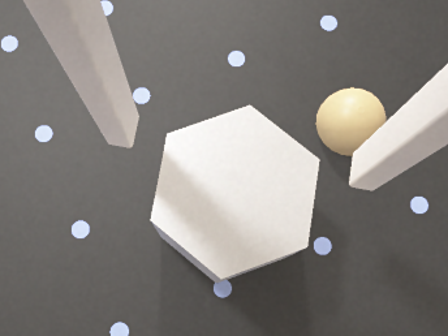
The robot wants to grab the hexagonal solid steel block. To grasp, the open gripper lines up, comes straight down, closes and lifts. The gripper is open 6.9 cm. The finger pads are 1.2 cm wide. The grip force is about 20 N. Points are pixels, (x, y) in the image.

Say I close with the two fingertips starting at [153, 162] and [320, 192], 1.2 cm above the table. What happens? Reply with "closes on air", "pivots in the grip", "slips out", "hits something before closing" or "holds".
holds
